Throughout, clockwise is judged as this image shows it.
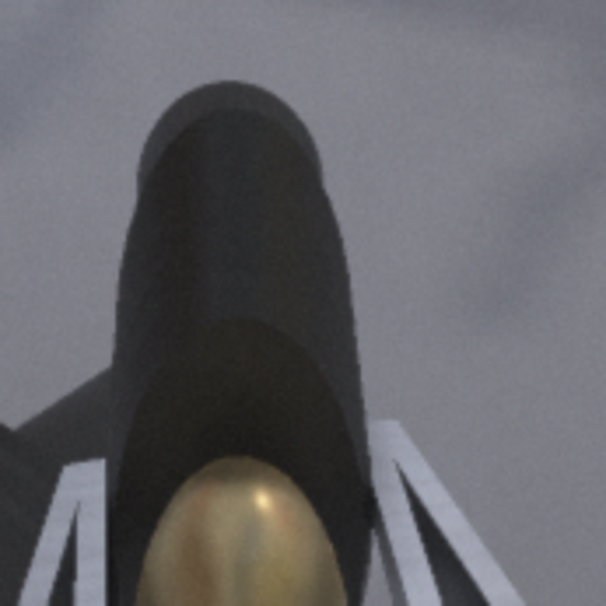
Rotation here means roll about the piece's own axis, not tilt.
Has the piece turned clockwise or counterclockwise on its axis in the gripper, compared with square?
Clockwise
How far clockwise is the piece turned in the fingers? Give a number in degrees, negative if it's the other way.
+5.7
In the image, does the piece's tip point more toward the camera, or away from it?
Away
